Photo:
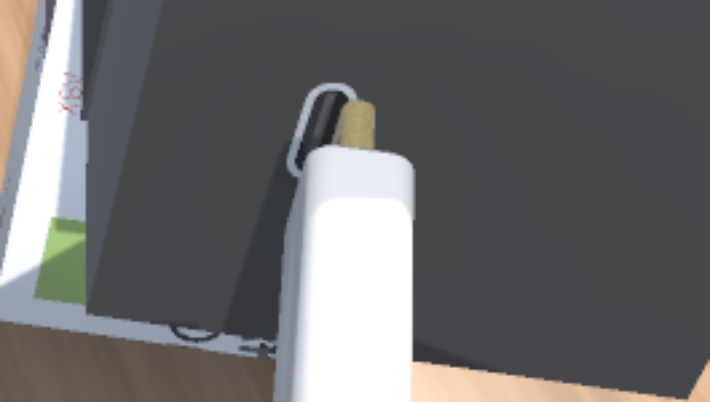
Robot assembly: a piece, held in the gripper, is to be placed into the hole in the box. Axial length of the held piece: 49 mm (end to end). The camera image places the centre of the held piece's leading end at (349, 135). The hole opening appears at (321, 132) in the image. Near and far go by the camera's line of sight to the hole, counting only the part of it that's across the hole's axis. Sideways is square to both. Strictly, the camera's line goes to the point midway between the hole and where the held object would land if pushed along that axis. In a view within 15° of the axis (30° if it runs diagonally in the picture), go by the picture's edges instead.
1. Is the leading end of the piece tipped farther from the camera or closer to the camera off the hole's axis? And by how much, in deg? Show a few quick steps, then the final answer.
If it were straight, the piece would be seen about 36° from end-on
It's seen about 44° from end-on
Its tail end leans 44 - 36 = 8° farther from the camera, so its leading end points closer to the camera
So: 8° closer
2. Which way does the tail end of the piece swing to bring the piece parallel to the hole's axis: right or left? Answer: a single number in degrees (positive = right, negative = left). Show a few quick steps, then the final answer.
Leading end at (349, 135)
20 mm back along its center line: (342, 323)
If it were straight, that would be at (379, 295)
The difference has a component of 41.2 px left
At about 14.67 px/mm, that's 41.2 / 14.67 = 2.8 mm
Its tail end leans asin(2.8 / 20) = 8° that way, so its leading end points right
So: 8
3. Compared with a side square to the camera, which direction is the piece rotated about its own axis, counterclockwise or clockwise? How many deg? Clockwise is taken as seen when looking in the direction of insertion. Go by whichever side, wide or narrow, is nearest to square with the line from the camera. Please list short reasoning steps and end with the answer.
Across its leading end, its midline runs from (333, 133) to (366, 138)
Square to the camera, that would run from (333, 135) to (366, 136)
So it's rolled about 10° clockwise
So: 10° clockwise
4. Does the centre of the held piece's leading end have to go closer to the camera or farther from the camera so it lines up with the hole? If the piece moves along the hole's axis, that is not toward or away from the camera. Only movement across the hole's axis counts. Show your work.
Leading end at (349, 135), hole at (321, 132)
Gap along the axis ≈ 3.6 mm
Pushed straight in, it lands at (345, 110)
Its miss has a component of 17.1 px closer to the camera
Scale that way ≈ 9.94 px/mm
Offset = 17.1 / 9.94 = 1.7 mm
So: farther
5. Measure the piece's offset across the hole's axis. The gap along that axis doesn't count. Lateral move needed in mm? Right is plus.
-2.1 mm
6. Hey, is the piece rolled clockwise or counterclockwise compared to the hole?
counterclockwise
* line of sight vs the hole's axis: 35°
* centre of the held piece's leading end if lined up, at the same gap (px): (325, 157)
